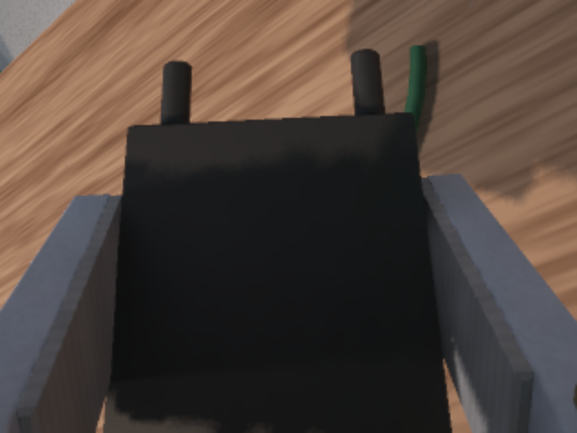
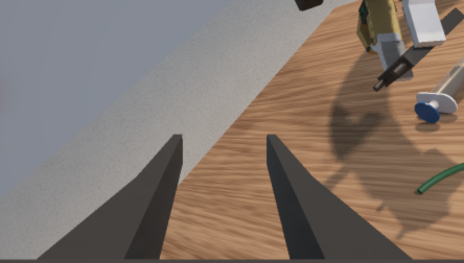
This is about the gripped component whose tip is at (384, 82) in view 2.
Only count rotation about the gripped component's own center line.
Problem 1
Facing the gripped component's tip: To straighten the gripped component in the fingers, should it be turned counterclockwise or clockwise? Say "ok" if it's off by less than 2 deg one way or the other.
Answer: counterclockwise

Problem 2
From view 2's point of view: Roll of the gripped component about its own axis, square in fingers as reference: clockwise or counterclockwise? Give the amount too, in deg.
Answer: clockwise, 8 deg
